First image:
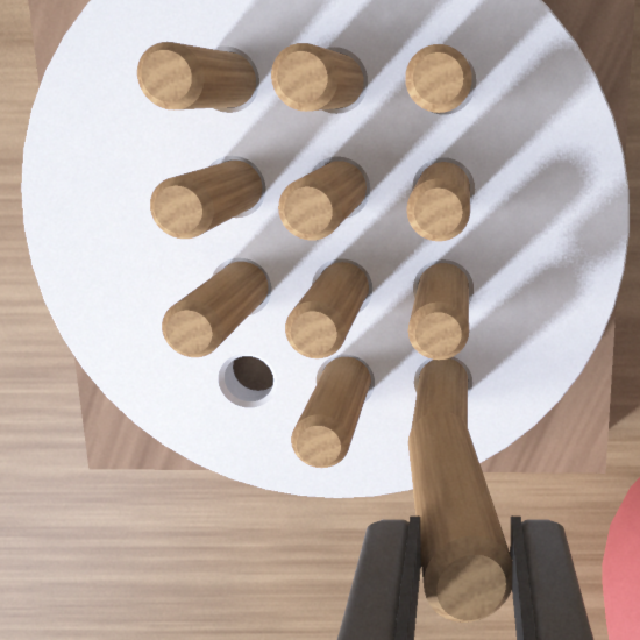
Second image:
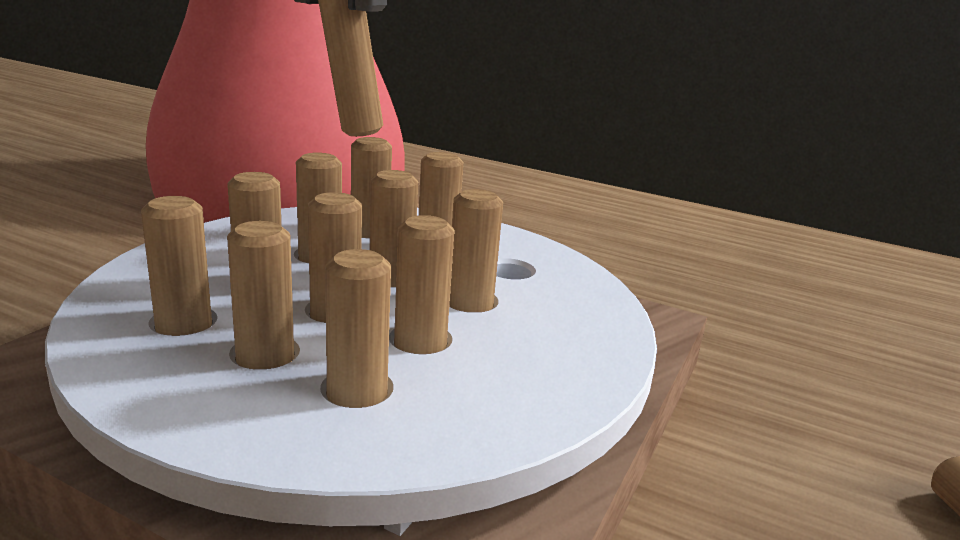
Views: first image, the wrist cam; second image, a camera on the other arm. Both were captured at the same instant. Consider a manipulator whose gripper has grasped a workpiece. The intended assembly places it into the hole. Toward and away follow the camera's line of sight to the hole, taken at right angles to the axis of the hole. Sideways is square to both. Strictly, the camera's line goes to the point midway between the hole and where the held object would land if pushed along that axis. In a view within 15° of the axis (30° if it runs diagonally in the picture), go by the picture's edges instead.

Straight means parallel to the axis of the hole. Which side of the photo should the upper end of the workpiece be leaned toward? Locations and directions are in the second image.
The right.
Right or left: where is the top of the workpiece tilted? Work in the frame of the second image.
left
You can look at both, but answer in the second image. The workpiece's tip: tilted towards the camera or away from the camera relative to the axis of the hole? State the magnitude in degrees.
1° away
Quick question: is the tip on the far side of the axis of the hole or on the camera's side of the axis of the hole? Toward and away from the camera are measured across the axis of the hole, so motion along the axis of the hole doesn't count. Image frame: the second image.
Far side
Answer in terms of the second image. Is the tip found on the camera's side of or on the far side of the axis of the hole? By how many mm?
17.7 mm to the far side
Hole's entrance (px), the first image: [247, 381]
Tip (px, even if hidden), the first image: [438, 437]
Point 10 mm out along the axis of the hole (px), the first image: [229, 404]
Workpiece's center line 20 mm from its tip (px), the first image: [453, 503]
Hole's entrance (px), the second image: [510, 268]
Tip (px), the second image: [363, 132]
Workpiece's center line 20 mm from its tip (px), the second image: [349, 49]
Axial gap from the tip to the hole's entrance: 27.0 mm
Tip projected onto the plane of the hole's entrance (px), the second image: [362, 233]
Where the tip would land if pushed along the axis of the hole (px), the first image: [443, 367]
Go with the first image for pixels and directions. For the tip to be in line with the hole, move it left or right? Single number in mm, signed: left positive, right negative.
37.2
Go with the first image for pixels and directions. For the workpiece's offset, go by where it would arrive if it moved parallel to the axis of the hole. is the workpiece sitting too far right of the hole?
yes
